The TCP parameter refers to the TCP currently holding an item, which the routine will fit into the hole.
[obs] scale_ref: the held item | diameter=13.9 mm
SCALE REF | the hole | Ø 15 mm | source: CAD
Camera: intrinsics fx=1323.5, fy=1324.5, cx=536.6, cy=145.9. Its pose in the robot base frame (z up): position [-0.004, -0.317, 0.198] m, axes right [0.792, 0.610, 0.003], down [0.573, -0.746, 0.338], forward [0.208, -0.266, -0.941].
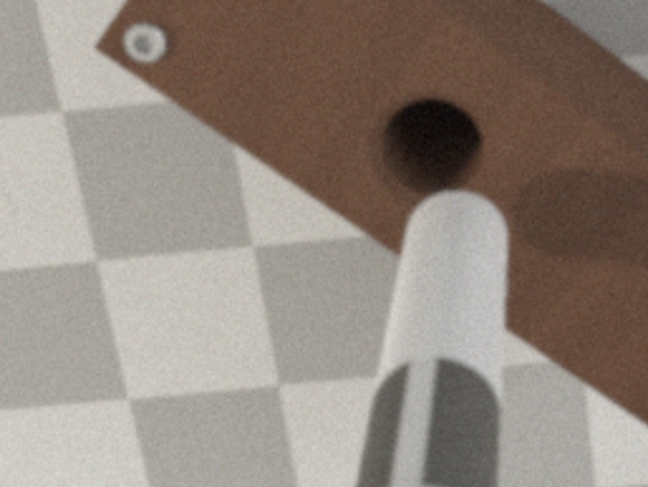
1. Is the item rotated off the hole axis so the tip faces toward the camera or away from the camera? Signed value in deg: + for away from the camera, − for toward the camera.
-2

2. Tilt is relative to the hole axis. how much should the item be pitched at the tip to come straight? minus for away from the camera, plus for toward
-2°

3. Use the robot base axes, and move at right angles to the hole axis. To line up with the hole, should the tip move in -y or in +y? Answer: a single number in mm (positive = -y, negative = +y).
-4

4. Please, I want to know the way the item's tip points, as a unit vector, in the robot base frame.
[-0.02, 0.02, -1.00]

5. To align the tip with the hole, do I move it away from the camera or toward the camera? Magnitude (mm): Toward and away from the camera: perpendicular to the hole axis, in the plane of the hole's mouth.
Toward, 8 mm

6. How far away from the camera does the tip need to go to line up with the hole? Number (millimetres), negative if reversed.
-8

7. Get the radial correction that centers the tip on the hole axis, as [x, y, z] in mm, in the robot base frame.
[-8.4, 4.1, 0.0]

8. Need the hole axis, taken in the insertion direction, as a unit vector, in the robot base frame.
[0.00, 0.00, -1.00]
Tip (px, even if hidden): (457, 234)
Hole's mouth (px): (431, 151)
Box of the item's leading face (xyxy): [412, 193, 502, 274]
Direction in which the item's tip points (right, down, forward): [-0.01, -0.37, 0.93]
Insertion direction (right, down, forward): [0.00, -0.34, 0.94]
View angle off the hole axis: 20°
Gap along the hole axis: 11 mm
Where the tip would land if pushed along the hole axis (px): (461, 204)
